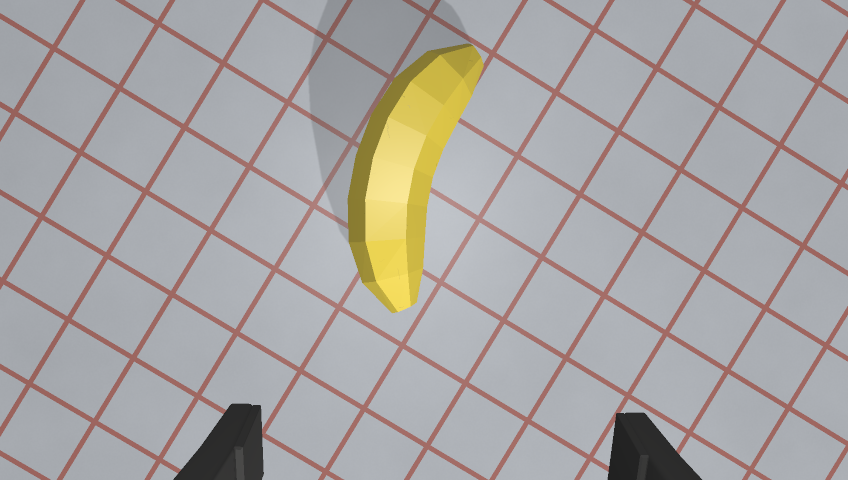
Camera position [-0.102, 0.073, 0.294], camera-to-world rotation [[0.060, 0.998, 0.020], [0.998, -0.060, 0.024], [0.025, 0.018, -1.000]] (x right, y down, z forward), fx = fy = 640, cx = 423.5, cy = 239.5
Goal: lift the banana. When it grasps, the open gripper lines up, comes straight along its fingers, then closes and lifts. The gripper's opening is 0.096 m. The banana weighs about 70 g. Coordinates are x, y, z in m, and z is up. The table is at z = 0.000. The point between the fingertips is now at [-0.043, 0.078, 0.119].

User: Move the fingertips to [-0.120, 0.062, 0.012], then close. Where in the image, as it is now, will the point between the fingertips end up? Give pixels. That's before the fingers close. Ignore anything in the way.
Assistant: [381, 189]

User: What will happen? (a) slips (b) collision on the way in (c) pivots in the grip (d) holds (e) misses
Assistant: d

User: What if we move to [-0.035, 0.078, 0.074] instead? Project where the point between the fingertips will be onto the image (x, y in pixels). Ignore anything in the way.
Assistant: [433, 420]

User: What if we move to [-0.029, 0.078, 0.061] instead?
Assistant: [432, 426]
